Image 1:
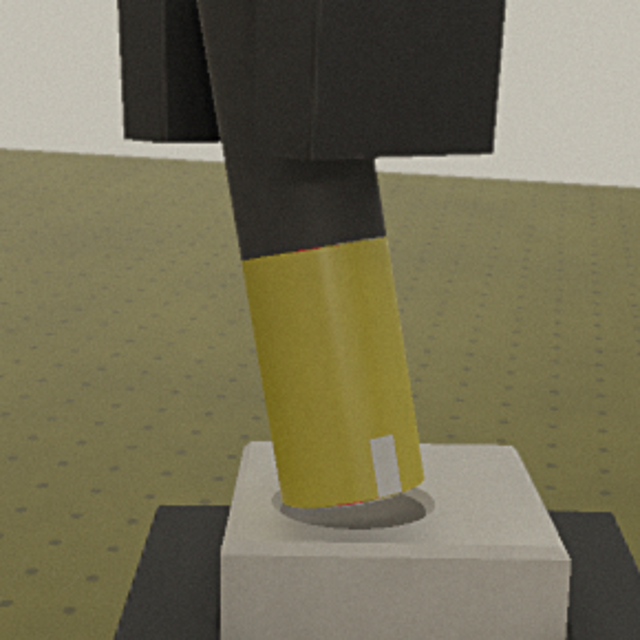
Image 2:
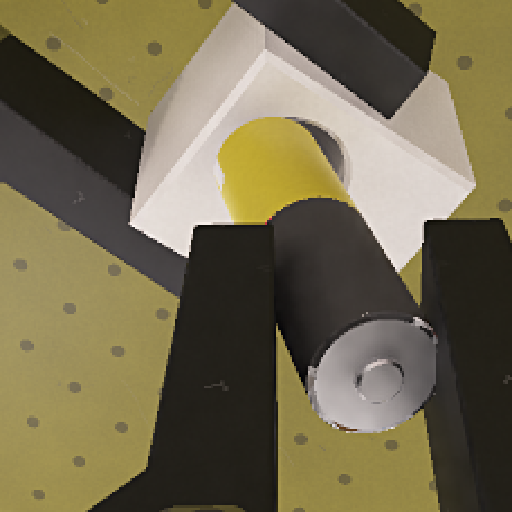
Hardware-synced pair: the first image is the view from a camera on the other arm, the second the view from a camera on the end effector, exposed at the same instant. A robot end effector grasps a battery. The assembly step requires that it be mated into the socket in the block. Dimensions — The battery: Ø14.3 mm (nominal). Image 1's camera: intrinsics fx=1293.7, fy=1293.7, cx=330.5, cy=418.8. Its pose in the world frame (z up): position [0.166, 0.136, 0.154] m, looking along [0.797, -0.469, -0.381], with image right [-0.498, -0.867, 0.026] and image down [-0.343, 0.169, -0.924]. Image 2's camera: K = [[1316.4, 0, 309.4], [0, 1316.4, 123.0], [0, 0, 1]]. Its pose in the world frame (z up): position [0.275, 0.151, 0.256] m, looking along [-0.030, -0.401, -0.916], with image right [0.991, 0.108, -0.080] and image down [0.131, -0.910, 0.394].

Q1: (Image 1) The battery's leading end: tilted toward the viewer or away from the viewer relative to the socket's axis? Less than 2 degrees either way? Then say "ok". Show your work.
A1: If it were straight, the battery would be seen about 72° from end-on
It's seen about 80° from end-on
Its rear end leans 80 - 72 = 8° away from the viewer, so its leading end points toward the viewer
Final answer: Toward

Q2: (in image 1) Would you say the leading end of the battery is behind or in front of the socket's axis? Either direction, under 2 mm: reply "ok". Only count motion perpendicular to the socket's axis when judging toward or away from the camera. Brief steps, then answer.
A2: Image 1: leading end at x=353, y=493, socket at x=353, y=501
Image 2: leading end at x=267, y=165, socket at x=290, y=172
Let g be the gap along the axis, d the offset away from image 1's camera, and s the offset to the right in image 1
s ≈ 0.0 mm
In image 1 it looks 0.8 mm out along the axis: 0.95 g + 0.32 d = 0.8
In image 2 it looks -3.0 mm across the axis (right is positive): 0.78 d - 0.62 s = -3.0
Solving: g = 2.1 mm, d = -3.8 mm
Final answer: In front
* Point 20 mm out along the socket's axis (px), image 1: x=357, y=308
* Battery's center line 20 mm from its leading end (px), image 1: x=321, y=292
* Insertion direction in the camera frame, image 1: [-0.02, 0.97, 0.26]
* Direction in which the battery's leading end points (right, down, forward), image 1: [0.16, 0.98, 0.12]
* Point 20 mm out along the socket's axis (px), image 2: x=292, y=252
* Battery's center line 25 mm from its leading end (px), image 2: x=314, y=255
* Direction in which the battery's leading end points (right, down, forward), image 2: [-0.25, -0.39, 0.89]
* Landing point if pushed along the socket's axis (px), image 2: x=267, y=157
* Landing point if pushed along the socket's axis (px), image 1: x=353, y=513

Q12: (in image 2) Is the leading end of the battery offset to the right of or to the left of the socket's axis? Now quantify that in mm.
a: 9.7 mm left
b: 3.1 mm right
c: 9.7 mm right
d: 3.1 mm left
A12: d
